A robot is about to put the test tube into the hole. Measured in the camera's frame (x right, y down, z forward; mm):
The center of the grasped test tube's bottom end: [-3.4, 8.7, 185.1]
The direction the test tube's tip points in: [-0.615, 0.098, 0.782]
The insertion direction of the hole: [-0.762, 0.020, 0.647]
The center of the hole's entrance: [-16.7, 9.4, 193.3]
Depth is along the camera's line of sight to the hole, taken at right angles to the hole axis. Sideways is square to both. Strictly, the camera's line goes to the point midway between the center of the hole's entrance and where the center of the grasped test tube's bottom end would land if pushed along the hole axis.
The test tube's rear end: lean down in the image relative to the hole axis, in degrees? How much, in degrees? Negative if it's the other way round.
-4
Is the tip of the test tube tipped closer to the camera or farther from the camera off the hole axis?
farther
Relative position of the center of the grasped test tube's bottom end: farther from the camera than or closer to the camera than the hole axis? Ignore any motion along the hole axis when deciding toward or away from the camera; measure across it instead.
farther
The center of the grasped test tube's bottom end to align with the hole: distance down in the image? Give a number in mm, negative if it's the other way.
1
